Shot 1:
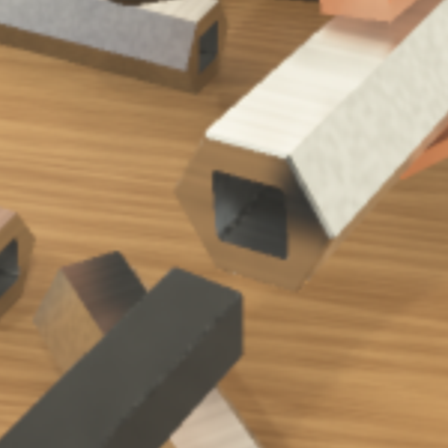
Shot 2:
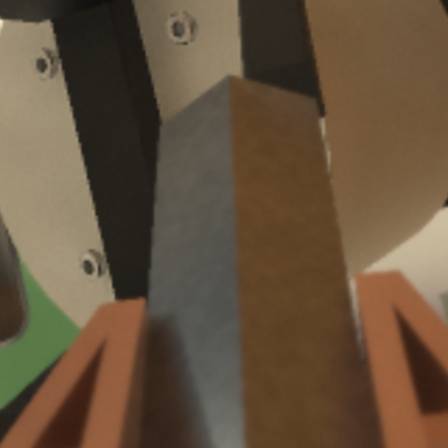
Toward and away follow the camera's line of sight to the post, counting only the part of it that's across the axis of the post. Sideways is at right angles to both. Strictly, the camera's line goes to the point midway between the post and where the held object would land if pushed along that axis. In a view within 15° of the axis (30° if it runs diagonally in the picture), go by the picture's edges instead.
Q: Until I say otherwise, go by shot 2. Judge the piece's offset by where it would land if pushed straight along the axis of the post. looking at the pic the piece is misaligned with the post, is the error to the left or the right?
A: to the left
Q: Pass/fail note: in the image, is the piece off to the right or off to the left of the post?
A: Off to the left
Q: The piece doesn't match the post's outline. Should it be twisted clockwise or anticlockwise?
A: anticlockwise
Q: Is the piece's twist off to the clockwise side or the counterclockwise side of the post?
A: clockwise
